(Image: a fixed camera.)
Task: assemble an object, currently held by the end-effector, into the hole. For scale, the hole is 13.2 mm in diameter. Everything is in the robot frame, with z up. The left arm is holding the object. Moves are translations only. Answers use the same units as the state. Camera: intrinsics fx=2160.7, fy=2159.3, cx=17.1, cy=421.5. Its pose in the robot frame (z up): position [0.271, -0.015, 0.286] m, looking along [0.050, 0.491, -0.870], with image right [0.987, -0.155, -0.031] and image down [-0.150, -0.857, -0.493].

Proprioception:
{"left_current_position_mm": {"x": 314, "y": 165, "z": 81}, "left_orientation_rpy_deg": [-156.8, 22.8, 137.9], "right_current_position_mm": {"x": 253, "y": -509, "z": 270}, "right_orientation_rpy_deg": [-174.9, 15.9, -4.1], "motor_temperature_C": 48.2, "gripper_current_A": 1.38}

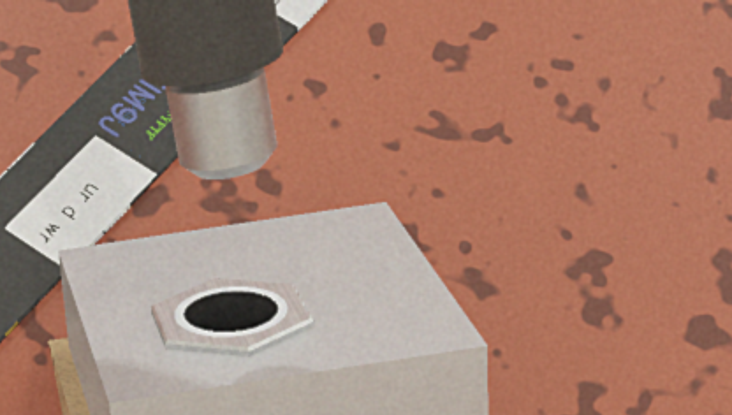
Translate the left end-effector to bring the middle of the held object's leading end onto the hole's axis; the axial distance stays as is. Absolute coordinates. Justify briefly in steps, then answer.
Now at {"x": 314, "y": 165, "z": 81}
Move by {"x": 0, "y": 7, "z": -4}
x: 314 + 0 = 314
y: 165 + 7 = 172
z: 81 - 4 = 77
=> {"x": 314, "y": 172, "z": 77}
